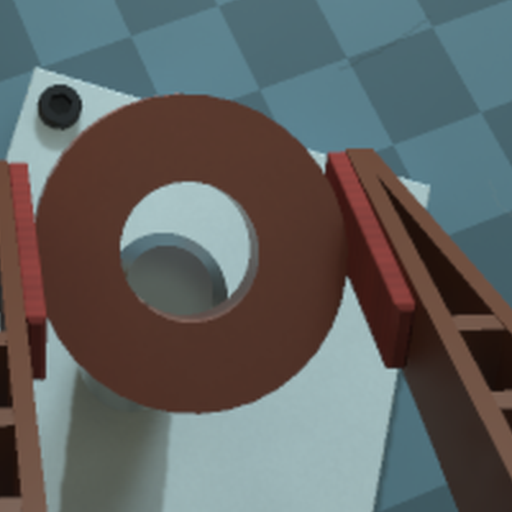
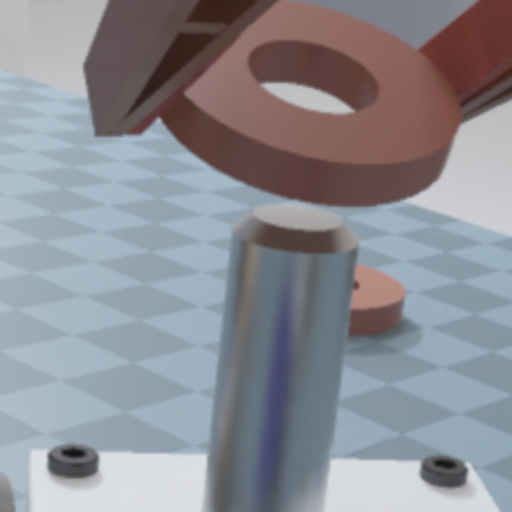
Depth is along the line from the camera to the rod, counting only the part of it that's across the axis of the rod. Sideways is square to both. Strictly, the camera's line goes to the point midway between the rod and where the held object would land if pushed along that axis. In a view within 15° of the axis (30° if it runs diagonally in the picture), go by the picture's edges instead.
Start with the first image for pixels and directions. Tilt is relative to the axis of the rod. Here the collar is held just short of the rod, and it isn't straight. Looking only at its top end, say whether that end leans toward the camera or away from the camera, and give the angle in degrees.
Toward the camera, 18°
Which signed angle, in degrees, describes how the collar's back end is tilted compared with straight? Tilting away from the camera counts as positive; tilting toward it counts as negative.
-18°
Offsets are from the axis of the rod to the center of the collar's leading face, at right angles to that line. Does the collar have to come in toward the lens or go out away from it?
in
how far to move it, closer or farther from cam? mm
closer, 1.8 mm
